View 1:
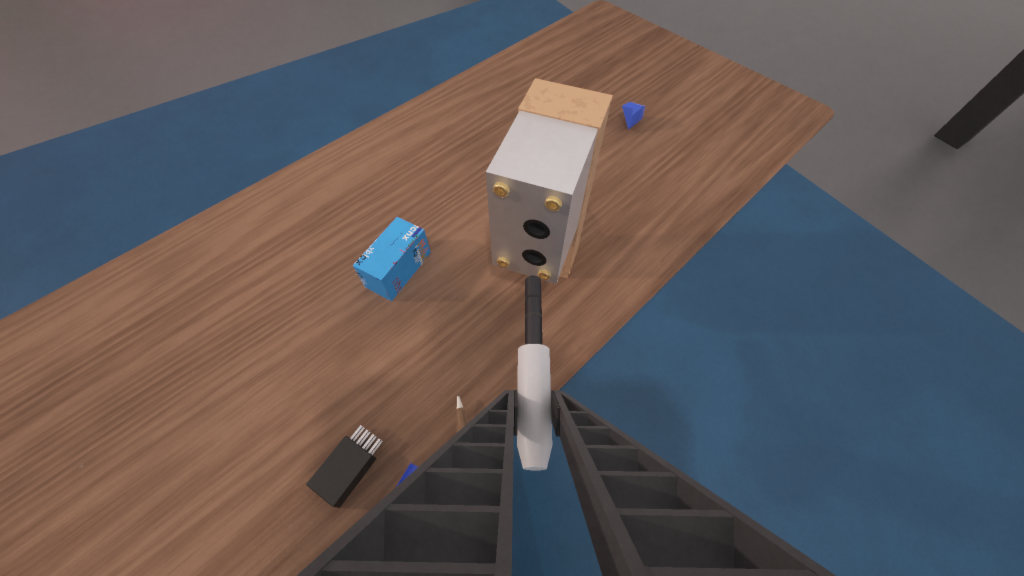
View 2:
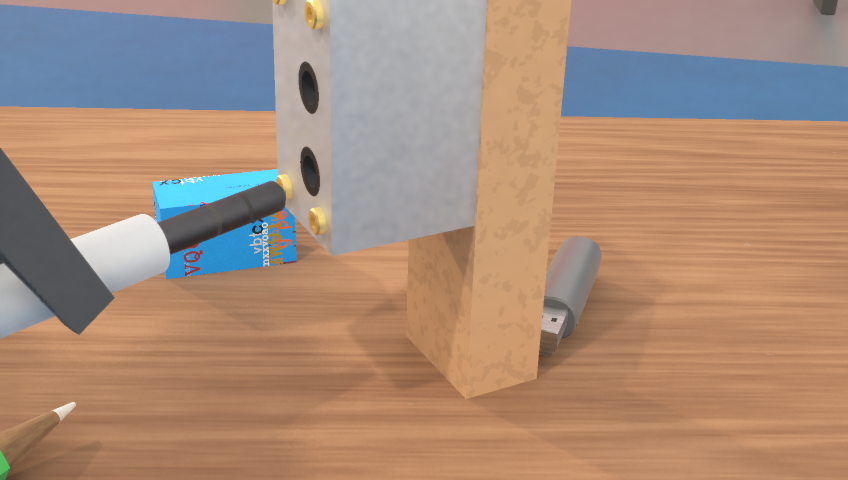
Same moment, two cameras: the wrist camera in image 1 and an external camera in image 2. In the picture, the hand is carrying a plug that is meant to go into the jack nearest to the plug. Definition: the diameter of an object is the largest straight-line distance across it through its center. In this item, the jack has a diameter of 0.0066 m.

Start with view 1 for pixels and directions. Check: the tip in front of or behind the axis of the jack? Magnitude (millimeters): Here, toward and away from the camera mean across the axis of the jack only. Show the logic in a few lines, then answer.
View 1: tip at (533, 278), jack at (534, 257)
View 2: tip at (278, 194), jack at (310, 171)
Let g be the gap along the axis, d the offset away from view 1's camera, and s the offset to the right in view 1
s ≈ 2.6 mm
In view 1 it looks 7.7 mm out along the axis: 0.83 g + 0.56 d - 0.01 s = 7.7
In view 2 it looks 3.4 mm across the axis (down is positive): 0.82 d + 0.57 s = 3.4
Solving: g = 7.7 mm, d = 2.3 mm
Answer: Behind, 2.3 mm

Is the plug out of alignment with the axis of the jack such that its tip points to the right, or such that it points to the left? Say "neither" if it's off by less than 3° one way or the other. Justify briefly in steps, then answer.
Tip at (533, 278)
50 mm back along its center line: (534, 406)
If it were straight, that would be at (485, 396)
The difference has a component of 48.5 px to the right
At about 3.0 px/mm, that's 48.5 / 3.0 = 16.2 mm
Its rear end leans asin(16.2 / 50) = 19° that way, so its tip points to the left
Answer: Left
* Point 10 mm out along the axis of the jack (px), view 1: (526, 277)
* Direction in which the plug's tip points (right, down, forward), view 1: [0.02, -0.86, 0.51]
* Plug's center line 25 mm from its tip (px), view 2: (174, 234)
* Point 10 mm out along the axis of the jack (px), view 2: (263, 179)
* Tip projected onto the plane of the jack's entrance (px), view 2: (314, 188)
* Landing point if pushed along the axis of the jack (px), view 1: (539, 263)

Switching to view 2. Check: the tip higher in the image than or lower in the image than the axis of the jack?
Lower
